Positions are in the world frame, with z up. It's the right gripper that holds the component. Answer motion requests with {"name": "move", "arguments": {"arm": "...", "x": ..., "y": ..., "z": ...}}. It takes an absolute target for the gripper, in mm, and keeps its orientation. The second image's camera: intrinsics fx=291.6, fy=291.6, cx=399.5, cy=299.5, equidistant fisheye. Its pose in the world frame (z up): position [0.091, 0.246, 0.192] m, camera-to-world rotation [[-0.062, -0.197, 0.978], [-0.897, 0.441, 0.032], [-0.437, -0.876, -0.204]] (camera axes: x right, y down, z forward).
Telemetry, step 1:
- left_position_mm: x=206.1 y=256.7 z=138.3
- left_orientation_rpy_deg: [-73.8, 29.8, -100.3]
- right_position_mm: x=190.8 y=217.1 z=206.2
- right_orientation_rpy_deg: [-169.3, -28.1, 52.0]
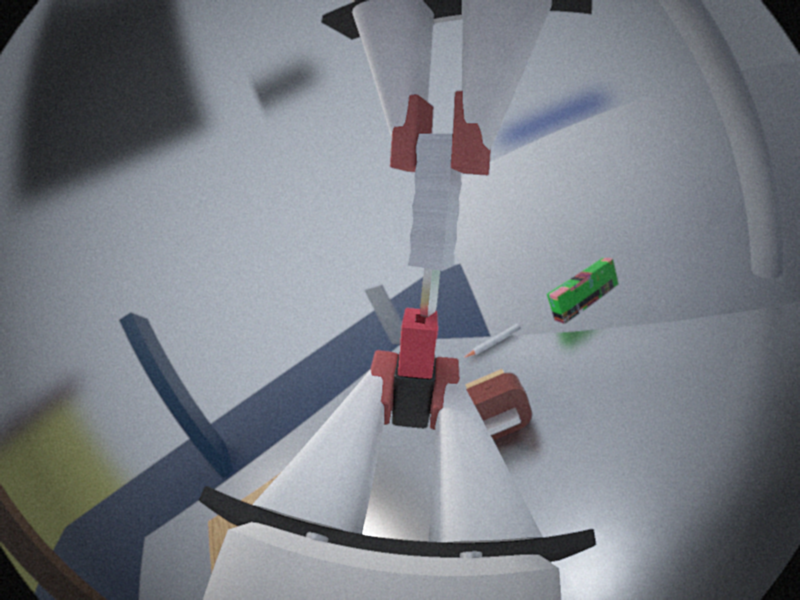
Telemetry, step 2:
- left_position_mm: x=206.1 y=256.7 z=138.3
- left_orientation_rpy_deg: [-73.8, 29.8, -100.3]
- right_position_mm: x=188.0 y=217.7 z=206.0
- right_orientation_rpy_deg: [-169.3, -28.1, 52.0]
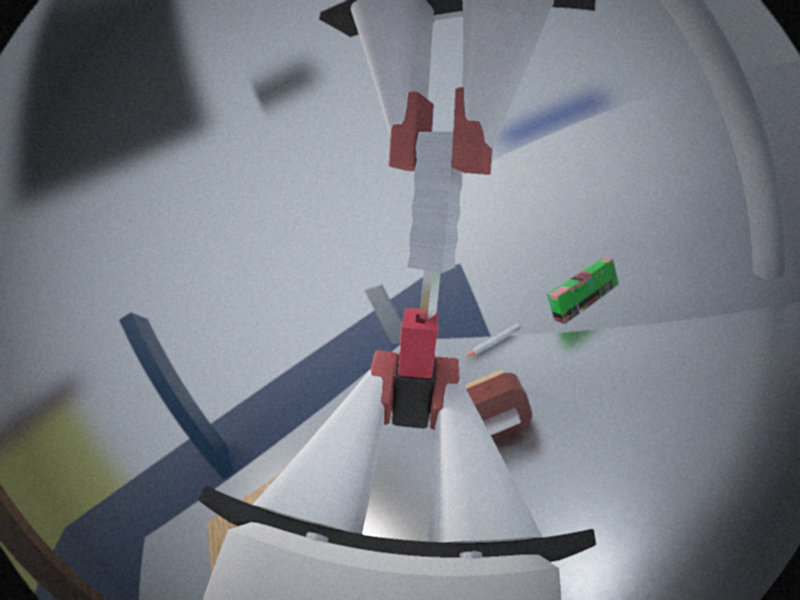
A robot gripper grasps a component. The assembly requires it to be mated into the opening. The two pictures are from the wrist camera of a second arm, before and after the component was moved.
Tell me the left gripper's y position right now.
256.7
